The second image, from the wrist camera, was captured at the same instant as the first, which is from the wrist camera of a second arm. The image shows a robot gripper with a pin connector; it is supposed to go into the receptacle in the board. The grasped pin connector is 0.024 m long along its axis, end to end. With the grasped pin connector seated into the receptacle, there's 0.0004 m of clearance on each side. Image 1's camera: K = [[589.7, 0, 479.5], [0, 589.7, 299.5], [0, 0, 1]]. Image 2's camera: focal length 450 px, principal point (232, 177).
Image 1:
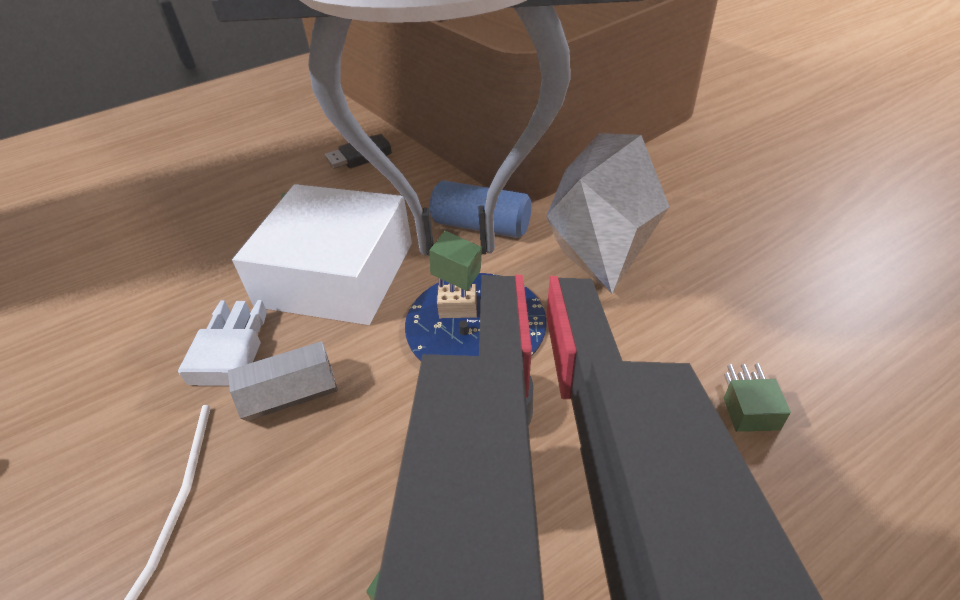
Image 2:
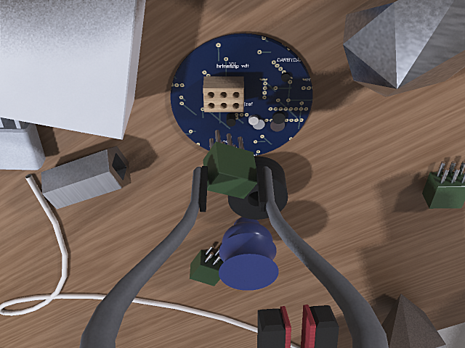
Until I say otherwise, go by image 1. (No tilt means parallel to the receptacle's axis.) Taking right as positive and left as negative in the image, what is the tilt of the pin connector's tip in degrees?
-4°

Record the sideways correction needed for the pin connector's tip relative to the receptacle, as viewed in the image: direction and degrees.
Right, 4°

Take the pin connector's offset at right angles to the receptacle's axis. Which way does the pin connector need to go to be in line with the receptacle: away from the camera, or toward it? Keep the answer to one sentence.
It needs to go away from the camera.

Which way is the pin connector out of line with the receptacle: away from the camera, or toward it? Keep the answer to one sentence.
It is out of line toward the camera.

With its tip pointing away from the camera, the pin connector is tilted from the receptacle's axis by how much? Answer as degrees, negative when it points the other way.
11

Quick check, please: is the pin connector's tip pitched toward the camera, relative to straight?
No

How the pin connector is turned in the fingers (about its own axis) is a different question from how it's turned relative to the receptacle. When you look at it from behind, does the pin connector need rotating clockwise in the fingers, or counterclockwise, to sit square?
counterclockwise

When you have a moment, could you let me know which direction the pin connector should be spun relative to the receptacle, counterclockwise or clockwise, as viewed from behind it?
Counterclockwise
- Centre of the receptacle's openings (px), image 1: (456, 292)
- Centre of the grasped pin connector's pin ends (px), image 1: (455, 286)
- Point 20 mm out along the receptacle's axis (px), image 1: (452, 257)
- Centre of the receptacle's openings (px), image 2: (223, 100)
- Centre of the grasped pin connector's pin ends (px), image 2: (225, 139)
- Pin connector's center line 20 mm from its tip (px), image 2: (231, 178)
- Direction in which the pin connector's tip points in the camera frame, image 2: [-0.10, -0.78, 0.62]
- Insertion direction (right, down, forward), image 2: [-0.01, -0.66, 0.75]
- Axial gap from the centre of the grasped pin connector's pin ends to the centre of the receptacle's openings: 13 mm
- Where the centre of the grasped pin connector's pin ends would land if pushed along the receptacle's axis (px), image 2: (226, 120)
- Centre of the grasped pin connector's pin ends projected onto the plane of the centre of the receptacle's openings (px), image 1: (457, 308)
